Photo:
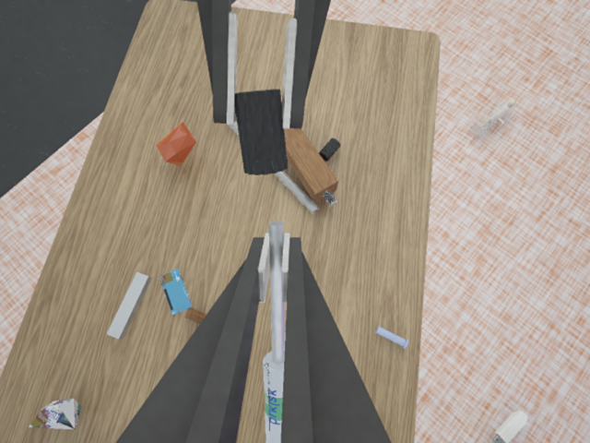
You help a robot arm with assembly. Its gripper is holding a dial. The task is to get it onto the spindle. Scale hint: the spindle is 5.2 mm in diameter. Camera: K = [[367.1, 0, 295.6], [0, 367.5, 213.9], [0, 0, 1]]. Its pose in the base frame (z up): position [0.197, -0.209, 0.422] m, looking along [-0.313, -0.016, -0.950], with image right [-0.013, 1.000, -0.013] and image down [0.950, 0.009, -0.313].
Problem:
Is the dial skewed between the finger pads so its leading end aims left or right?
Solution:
Right
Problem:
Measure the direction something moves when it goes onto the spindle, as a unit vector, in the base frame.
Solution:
[0.78, 0.00, -0.62]
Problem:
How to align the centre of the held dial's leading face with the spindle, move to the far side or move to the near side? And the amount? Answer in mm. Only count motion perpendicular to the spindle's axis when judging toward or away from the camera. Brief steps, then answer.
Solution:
Leading end at [266, 169], spindle at [276, 222]
Gap along the axis ≈ 19.0 mm
Pushed straight on, it lands at [267, 225]
Its miss has a component of 2.1 px to the near side
Scale that way ≈ 1.1 px/mm
Offset = 2.1 / 1.1 = 1.9 mm
=> Far side, 1.9 mm
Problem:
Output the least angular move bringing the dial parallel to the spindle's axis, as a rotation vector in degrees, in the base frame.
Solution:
[-3, -1, -4]
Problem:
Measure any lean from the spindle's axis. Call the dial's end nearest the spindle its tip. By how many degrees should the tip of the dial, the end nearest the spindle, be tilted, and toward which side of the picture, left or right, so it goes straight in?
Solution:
5° to the left
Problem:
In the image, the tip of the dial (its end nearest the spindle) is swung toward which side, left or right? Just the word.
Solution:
right
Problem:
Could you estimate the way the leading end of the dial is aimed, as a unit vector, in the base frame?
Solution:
[0.77, 0.09, -0.63]
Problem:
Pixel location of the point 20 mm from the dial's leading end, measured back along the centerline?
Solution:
[258, 103]
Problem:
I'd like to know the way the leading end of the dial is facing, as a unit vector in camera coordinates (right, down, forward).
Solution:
[0.09, 0.93, 0.35]
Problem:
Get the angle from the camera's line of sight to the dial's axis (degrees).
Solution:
77°
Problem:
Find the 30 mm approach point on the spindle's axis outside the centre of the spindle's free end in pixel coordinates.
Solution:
[274, 133]
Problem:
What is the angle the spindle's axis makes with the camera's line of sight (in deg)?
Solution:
68°
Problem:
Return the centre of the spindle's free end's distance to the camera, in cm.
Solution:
12.5 cm
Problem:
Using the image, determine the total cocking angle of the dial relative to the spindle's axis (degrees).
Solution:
5°
